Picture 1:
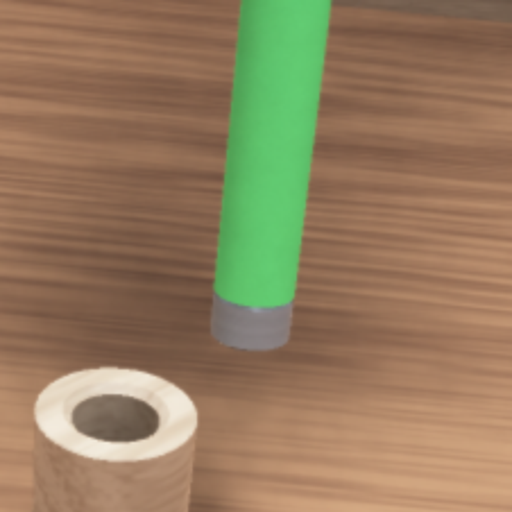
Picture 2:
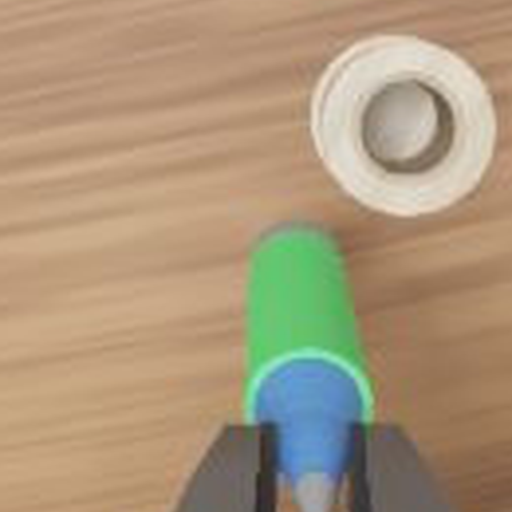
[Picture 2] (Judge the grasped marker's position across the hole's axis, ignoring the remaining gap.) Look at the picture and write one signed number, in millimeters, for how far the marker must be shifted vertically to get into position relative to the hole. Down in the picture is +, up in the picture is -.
-26.1 mm
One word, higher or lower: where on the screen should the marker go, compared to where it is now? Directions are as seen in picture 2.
higher
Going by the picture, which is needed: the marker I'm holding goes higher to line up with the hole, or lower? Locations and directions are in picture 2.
higher
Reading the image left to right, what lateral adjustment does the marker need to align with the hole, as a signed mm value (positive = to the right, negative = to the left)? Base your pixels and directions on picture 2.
+23.6 mm
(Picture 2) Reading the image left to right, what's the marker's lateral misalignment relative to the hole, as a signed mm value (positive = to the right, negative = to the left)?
-23.6 mm
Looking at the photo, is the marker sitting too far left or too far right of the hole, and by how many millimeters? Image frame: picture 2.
Too far left, 23.6 mm
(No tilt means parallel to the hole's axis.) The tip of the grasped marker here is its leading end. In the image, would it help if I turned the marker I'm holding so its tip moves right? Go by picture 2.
Yes
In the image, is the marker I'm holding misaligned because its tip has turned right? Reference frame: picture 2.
No
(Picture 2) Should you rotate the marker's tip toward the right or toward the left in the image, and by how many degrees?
Toward the right, 2.0°
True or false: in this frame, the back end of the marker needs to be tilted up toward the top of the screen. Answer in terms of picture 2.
True
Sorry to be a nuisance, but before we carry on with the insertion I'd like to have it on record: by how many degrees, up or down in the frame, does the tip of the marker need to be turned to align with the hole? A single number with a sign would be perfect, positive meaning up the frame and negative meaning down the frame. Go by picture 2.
-6.8°
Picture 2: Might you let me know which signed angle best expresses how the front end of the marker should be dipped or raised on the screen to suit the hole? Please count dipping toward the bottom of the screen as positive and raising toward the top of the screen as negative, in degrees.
+6.8°
